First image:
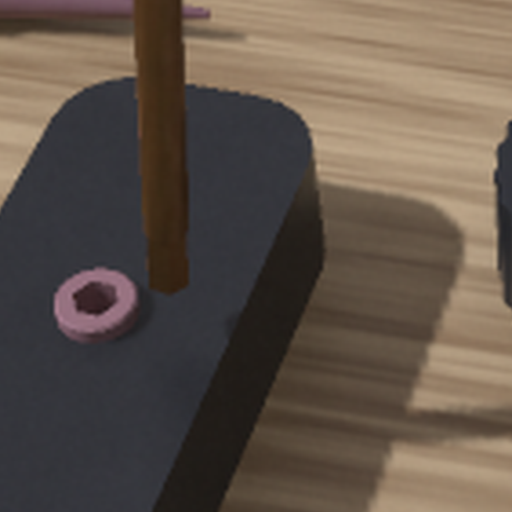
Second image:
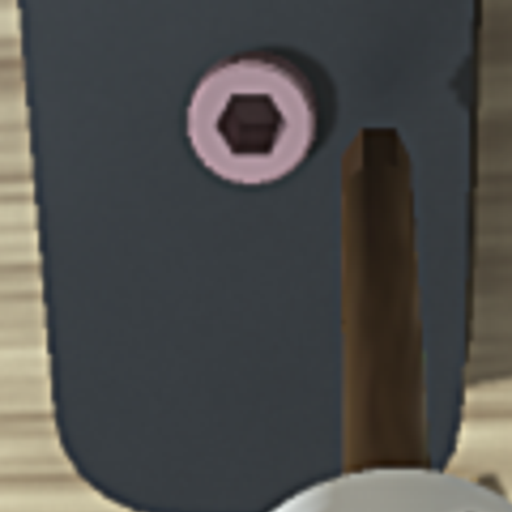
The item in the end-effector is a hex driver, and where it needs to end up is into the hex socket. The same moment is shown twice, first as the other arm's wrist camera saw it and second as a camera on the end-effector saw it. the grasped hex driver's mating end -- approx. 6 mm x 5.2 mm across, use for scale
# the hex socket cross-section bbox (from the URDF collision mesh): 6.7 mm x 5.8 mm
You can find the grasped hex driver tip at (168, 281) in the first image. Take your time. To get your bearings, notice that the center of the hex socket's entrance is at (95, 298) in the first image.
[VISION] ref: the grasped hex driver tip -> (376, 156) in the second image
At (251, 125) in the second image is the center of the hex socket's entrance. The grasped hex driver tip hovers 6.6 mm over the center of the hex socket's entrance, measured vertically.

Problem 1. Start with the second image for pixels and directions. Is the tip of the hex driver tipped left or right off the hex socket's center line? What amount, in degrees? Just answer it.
left, 4 degrees
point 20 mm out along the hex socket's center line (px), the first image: (71, 195)
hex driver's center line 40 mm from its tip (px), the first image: (159, 49)
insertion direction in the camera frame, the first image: [0.02, 0.68, 0.73]
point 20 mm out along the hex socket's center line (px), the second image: (225, 223)
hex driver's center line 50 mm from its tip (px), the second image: (384, 399)
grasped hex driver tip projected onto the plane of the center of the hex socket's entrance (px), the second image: (381, 124)
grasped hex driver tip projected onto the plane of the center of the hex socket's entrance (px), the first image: (174, 314)
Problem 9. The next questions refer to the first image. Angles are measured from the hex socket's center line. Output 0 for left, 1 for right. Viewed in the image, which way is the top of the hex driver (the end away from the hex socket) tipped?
1
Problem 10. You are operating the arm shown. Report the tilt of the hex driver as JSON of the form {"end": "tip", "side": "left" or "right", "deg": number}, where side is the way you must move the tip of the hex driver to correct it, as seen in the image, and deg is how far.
{"end": "tip", "side": "right", "deg": 6}
